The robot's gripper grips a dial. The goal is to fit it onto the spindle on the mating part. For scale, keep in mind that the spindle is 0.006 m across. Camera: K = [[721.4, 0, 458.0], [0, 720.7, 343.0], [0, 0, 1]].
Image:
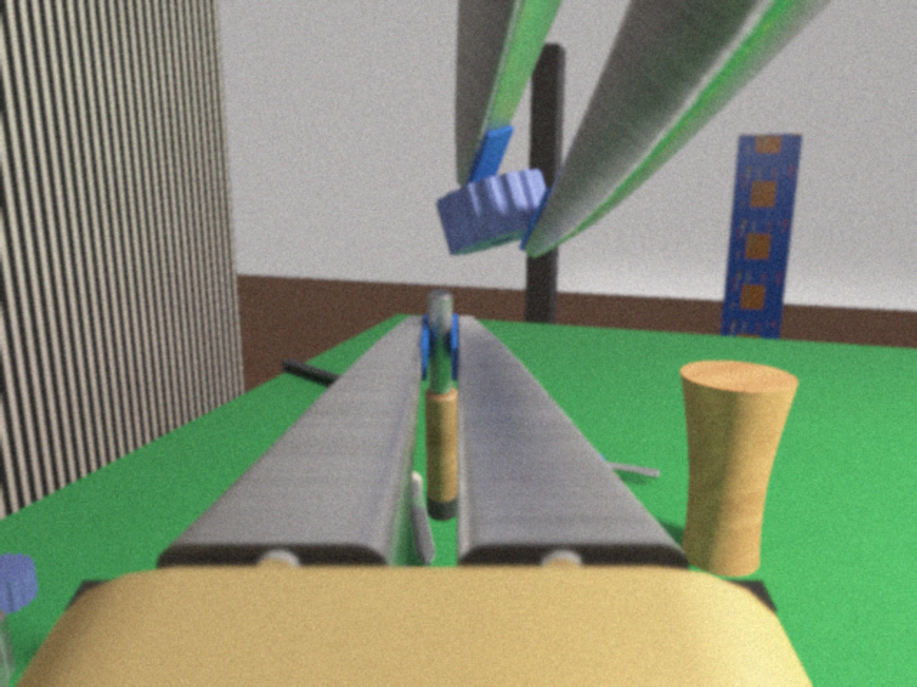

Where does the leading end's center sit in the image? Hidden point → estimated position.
[502, 240]
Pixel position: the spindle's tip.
[439, 292]
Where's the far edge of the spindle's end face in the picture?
[440, 289]
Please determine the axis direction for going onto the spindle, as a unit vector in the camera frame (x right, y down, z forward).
[0.00, 0.89, 0.46]
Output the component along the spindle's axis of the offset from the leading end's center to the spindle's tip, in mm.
7.7 mm
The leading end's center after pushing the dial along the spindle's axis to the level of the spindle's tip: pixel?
[501, 267]
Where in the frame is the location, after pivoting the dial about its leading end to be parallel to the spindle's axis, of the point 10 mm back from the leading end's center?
[503, 203]
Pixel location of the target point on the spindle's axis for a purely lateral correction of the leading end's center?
[439, 263]
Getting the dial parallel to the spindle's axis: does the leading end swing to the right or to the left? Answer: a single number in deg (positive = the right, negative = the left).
-17
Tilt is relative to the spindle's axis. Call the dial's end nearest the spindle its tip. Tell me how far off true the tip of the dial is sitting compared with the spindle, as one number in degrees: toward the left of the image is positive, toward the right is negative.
-17°
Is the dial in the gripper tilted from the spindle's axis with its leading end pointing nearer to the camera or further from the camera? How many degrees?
Nearer, 26 degrees
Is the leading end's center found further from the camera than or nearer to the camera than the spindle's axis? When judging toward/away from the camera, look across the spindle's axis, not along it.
Further
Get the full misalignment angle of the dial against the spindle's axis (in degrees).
31 degrees
